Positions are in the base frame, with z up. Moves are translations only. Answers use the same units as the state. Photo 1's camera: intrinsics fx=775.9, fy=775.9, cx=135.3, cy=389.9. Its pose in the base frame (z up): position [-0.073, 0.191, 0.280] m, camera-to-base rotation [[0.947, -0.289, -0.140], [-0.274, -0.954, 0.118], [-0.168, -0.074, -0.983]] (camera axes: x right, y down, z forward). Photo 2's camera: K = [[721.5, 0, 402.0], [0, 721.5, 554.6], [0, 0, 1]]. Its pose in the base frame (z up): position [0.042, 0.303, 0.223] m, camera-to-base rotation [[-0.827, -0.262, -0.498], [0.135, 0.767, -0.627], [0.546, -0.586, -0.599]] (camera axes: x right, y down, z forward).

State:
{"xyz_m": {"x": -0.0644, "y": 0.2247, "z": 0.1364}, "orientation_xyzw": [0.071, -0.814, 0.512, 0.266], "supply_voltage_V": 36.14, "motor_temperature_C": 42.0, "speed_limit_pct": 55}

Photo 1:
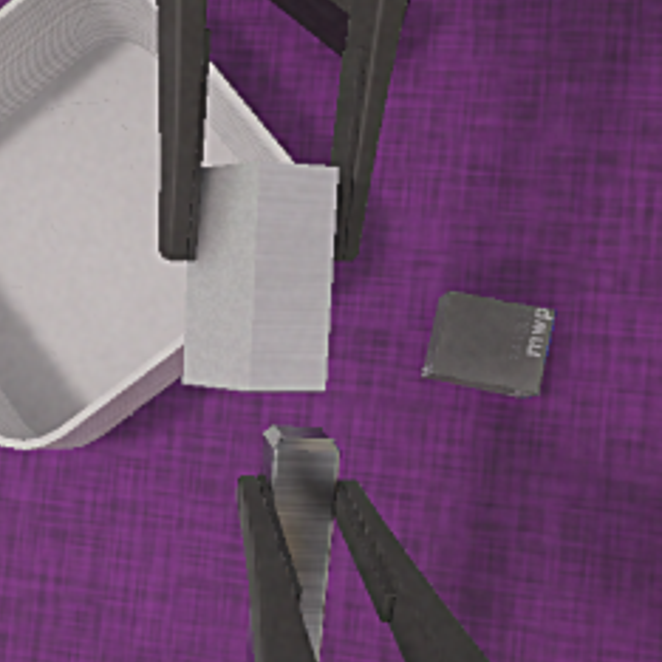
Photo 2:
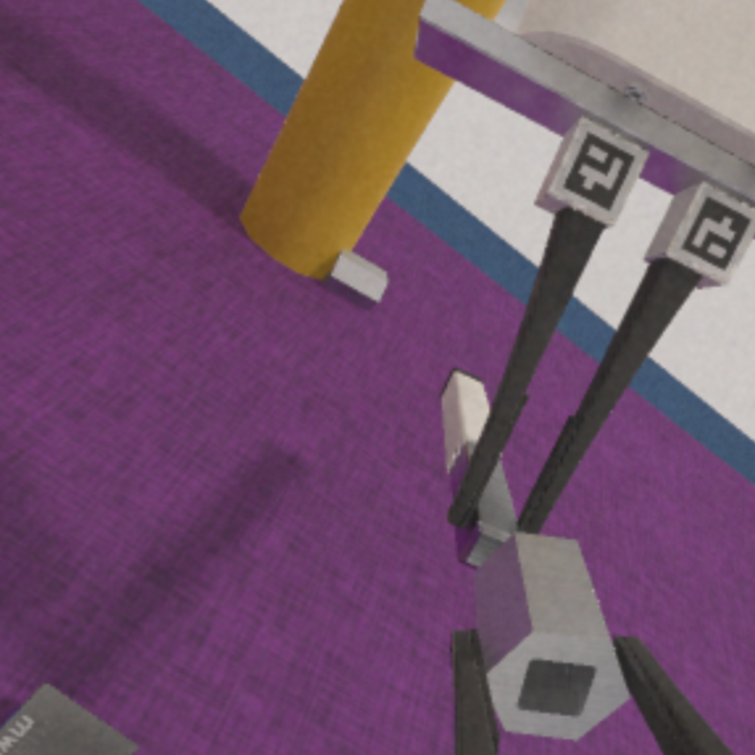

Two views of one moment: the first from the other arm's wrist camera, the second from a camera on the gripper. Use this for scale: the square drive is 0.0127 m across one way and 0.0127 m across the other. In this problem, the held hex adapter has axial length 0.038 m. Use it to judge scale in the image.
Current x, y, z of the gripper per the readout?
{"x": -0.0644, "y": 0.2247, "z": 0.1364}
